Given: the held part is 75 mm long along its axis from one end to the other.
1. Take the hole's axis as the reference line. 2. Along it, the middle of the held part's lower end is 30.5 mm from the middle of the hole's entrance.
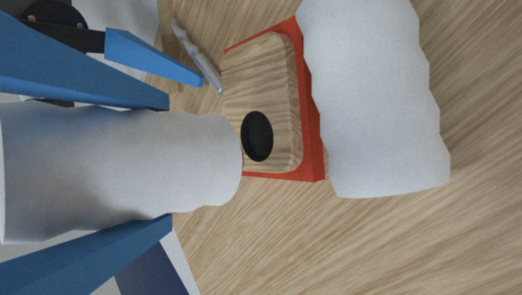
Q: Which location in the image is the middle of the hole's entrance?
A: (255, 136)

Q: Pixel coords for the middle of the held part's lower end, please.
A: (224, 158)

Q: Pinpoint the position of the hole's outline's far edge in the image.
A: (240, 139)

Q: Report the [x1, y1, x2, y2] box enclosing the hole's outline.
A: [240, 110, 273, 161]

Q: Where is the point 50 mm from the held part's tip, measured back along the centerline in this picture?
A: (101, 166)

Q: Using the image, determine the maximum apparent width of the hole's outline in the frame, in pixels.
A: 51 px

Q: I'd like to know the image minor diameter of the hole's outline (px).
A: 33 px

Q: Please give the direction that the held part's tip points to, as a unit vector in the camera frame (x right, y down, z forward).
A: [0.70, -0.03, 0.71]

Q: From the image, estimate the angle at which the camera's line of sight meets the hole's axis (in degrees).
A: 50.1 degrees

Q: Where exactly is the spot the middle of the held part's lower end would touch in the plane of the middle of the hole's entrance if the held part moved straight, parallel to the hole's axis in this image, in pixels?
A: (273, 150)

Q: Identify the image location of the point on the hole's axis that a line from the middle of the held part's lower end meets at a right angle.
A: (207, 142)

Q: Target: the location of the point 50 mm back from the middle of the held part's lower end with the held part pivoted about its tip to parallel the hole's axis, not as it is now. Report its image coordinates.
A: (99, 179)

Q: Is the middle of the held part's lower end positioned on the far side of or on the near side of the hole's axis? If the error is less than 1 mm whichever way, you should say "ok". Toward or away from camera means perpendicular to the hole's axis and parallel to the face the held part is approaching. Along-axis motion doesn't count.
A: near side

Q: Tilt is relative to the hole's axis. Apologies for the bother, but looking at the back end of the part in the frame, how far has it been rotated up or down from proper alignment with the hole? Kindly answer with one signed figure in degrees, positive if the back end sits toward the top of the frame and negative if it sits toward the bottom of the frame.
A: +4.6°
